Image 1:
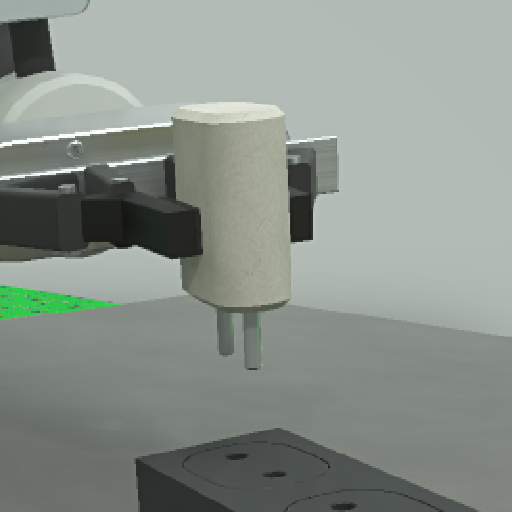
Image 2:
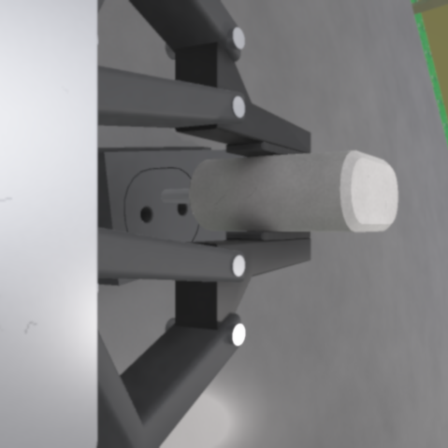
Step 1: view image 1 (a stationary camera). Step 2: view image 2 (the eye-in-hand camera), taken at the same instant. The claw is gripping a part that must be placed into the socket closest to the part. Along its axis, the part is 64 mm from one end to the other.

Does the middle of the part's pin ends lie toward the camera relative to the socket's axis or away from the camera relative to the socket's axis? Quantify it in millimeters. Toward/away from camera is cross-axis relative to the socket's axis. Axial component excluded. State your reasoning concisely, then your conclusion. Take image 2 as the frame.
Image 2: tip at (186, 198), socket at (165, 211)
Image 1: tip at (239, 360), socket at (254, 464)
Let g be the gap along the axis, d the offset away from image 2's camera, and s the offset downward in image 2
s ≈ -4.4 mm
In image 2 it looks 6.3 mm out along the axis: 0.75 g + 0.66 d + 0.01 s = 6.3
In image 1 it looks 27.1 mm out along the axis: 0.95 g - 0.28 d - 0.12 s = 27.1
Solving: g = 23.1 mm, d = -16.6 mm
So: Toward, 16.6 mm

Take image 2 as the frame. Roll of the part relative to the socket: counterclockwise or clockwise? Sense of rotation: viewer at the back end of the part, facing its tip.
Clockwise
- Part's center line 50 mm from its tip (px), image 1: (229, 165)
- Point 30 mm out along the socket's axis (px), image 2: (234, 210)
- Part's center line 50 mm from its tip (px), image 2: (329, 194)
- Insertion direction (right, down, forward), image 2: [-0.91, 0.00, 0.42]
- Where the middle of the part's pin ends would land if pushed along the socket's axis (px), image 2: (131, 199)
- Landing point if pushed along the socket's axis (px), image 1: (244, 446)
